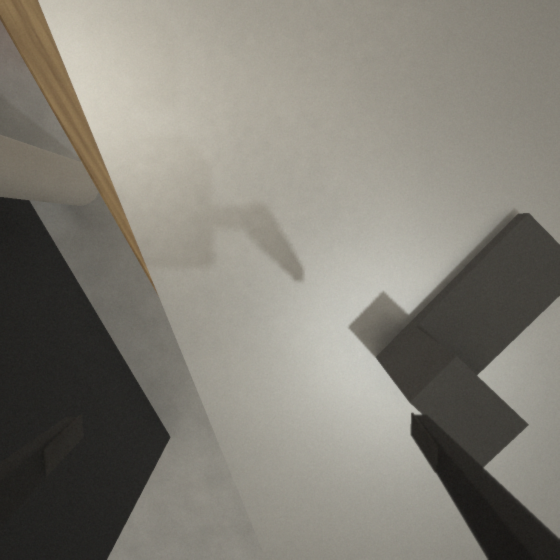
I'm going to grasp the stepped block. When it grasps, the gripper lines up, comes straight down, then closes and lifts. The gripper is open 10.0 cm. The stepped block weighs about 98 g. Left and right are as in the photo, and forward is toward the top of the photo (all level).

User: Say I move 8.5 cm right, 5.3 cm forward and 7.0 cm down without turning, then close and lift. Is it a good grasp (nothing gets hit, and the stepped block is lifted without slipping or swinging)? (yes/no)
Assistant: no

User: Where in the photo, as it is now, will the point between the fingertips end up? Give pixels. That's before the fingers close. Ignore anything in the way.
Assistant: [439, 242]

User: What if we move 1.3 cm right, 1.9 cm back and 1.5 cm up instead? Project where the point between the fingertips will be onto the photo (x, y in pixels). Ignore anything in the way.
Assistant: [290, 517]

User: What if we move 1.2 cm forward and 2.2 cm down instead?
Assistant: [251, 361]

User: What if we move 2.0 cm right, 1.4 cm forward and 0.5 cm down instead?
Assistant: [312, 375]

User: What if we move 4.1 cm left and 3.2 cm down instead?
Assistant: [148, 383]
